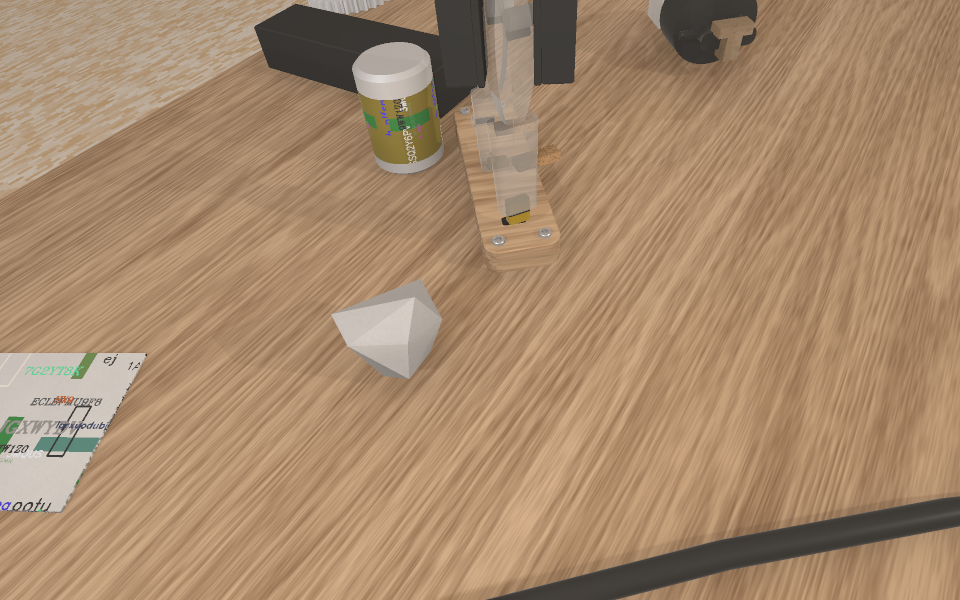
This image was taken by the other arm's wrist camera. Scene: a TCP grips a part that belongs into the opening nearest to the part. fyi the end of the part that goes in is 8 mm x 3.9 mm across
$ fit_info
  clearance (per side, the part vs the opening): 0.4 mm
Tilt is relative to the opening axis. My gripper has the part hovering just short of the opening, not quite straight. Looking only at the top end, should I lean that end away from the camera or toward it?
Toward the camera.
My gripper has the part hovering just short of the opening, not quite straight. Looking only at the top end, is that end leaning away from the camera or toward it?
Away from the camera.
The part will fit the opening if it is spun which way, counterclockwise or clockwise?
clockwise
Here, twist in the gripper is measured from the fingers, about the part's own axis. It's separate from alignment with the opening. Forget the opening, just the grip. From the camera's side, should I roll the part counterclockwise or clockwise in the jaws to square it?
clockwise
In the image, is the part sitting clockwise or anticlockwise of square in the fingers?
anticlockwise
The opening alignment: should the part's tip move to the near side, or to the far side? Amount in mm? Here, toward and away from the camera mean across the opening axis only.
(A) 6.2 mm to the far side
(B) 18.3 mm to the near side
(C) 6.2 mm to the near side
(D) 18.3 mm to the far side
A
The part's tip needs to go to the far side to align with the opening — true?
Yes
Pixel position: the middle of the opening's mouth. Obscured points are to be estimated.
x=513, y=219
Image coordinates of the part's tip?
x=518, y=219
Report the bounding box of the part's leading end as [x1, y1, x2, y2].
[505, 213, 531, 225]
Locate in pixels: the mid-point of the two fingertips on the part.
x=510, y=75
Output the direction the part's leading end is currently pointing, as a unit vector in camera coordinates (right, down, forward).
[0.09, 0.70, 0.71]
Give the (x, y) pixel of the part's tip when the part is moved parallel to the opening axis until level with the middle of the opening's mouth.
x=518, y=231
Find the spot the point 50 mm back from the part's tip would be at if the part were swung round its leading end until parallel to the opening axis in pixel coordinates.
x=512, y=85
